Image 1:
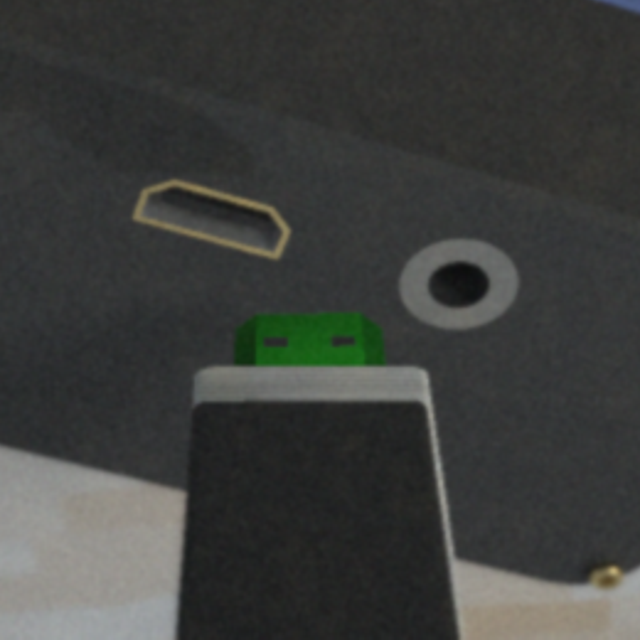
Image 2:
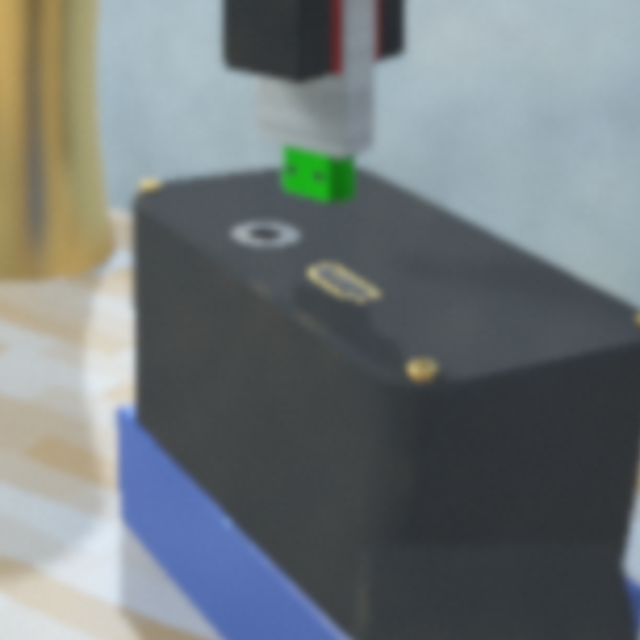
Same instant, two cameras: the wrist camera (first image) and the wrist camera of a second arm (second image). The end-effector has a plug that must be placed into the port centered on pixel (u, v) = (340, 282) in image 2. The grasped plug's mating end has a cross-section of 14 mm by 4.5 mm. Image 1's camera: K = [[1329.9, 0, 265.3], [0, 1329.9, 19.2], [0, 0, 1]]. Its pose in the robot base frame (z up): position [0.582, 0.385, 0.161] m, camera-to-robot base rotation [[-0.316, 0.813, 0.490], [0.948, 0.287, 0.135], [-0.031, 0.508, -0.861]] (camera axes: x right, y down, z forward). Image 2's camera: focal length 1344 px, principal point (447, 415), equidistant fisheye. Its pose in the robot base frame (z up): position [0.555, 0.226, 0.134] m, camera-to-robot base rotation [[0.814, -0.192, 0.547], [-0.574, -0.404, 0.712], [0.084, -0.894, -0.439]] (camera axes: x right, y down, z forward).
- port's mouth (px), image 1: (214, 216)
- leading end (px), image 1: (308, 330)
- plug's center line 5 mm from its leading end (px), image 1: (309, 366)
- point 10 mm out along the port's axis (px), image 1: (208, 282)
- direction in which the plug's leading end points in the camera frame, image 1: [0.01, -0.45, 0.89]
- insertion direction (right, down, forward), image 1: [0.03, -0.51, 0.86]
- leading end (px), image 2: (314, 193)
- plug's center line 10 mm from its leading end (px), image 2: (314, 137)
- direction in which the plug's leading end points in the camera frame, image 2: [-0.03, 0.88, 0.47]
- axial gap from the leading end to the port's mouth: 1.26 cm
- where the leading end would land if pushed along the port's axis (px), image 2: (311, 262)
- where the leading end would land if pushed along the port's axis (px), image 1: (308, 244)
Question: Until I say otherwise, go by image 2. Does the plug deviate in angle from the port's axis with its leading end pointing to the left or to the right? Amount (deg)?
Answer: 3° right
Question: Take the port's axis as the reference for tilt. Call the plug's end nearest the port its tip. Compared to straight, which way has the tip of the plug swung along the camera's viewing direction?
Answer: Away from the camera
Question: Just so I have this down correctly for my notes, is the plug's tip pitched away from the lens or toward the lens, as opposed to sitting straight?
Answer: Away
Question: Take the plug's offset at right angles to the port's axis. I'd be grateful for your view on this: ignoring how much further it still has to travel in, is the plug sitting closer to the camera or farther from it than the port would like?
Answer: farther
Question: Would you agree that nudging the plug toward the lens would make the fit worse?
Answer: No
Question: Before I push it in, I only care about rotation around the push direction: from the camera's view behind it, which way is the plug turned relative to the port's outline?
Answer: Counterclockwise
